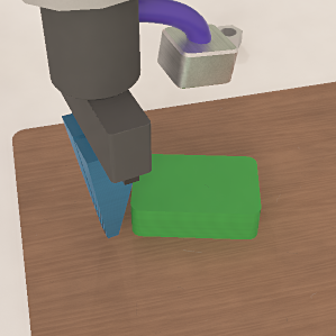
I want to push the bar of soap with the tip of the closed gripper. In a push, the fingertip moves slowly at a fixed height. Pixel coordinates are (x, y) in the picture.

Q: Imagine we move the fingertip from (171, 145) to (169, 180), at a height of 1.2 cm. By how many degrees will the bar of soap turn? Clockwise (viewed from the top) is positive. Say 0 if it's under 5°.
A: -19
